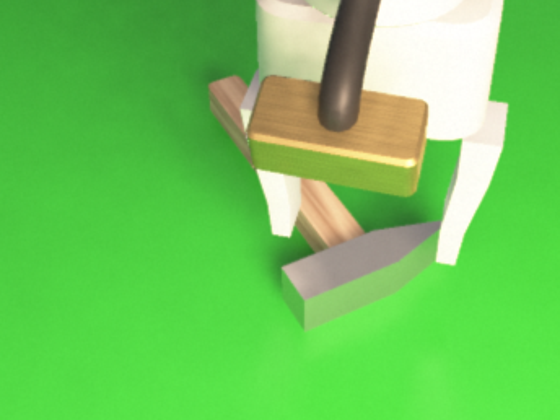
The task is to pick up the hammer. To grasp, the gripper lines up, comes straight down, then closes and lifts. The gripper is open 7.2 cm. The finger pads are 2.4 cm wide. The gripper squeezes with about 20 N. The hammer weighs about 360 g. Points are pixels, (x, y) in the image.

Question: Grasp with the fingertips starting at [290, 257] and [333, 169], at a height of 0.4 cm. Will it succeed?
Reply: Yes.
